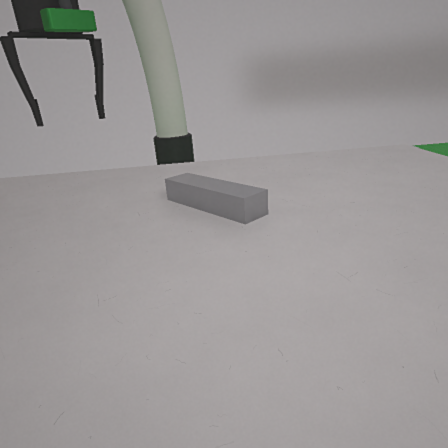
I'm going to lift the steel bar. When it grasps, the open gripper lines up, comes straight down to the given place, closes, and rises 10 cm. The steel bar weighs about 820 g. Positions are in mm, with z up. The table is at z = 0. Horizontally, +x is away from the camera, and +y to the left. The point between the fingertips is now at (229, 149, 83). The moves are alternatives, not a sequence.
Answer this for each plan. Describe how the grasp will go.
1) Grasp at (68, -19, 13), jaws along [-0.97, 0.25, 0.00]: It slips out as the fingers close.
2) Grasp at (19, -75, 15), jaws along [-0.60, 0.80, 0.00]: It's held firmly, and lifts cleanly.
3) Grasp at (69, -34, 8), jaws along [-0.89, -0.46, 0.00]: A finger hits the steel bar on the way in.
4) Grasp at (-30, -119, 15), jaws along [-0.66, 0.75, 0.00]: The fingers miss it, and close on air.
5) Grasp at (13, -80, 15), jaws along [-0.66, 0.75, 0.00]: It's held firmly, and lifts cleanly.
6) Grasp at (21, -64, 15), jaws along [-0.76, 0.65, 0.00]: It's held firmly, and lifts cleanly.
